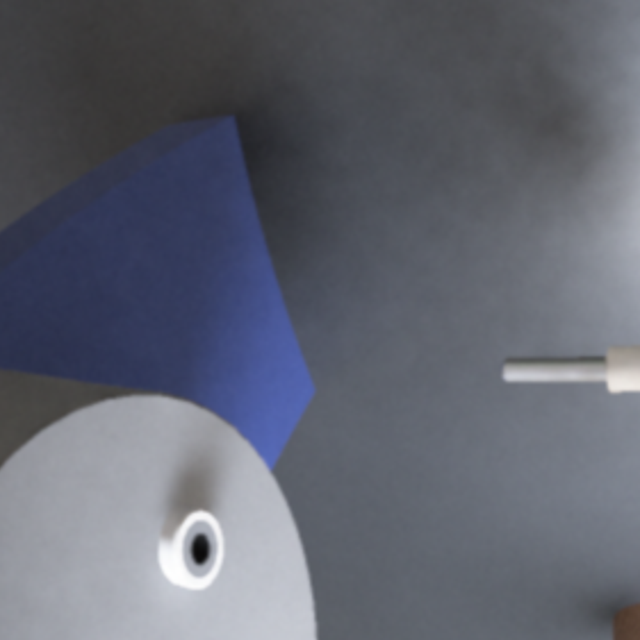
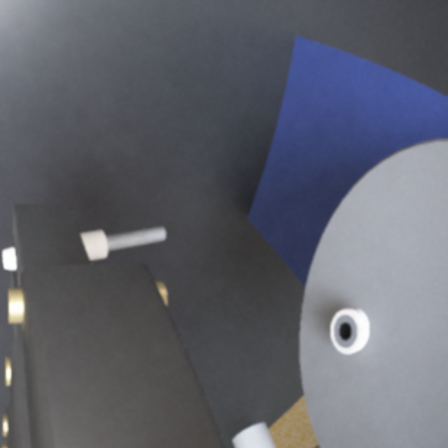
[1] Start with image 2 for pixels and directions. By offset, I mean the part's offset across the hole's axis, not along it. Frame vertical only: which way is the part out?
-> Toward the top

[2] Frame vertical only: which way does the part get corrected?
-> Toward the bottom

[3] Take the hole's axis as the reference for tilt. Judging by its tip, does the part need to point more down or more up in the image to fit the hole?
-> down

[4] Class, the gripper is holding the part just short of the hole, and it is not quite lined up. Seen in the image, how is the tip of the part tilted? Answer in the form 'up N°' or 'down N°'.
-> up 7.4°

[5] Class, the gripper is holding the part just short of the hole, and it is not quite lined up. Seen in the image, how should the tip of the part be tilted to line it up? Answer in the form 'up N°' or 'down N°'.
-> down 7.4°

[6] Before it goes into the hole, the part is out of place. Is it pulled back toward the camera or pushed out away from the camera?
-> Pushed out
